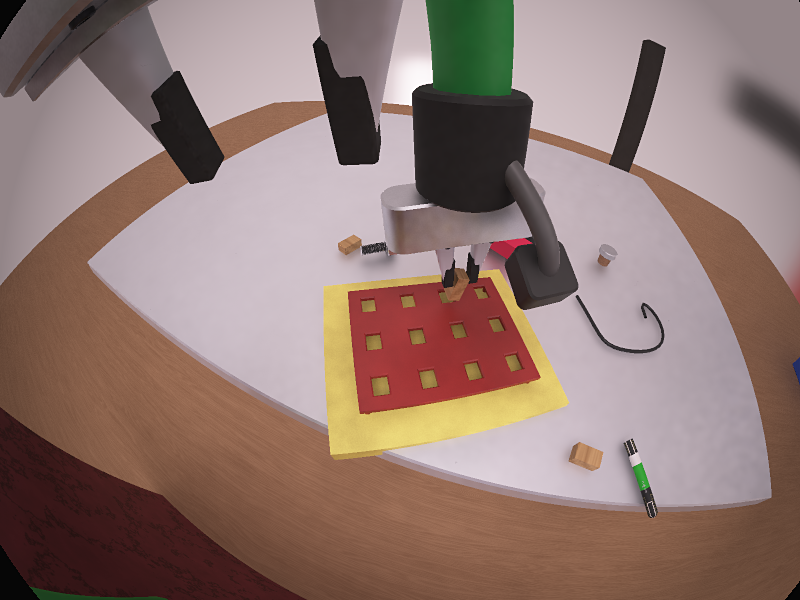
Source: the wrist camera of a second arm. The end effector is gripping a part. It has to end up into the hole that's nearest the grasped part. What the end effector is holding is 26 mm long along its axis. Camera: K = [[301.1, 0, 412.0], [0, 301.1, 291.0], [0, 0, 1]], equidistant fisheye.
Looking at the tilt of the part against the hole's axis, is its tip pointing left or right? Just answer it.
left
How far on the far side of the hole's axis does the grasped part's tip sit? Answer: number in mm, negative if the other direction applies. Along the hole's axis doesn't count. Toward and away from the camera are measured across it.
-9.3
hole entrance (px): (446, 295)
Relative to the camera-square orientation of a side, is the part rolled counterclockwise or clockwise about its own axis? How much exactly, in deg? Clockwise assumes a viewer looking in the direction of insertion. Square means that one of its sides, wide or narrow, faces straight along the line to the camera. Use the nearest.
counterclockwise, 34 degrees
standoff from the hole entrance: 11.2 mm
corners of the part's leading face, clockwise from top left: (444, 289), (453, 290), (458, 300), (448, 300)
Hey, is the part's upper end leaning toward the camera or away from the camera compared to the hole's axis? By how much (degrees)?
away, 6 degrees
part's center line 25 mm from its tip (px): (461, 274)
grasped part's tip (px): (451, 295)
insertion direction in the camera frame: [-0.06, 0.70, 0.71]
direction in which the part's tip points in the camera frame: [-0.27, 0.72, 0.64]
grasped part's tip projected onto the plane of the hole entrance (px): (449, 303)
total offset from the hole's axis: 10.3 mm
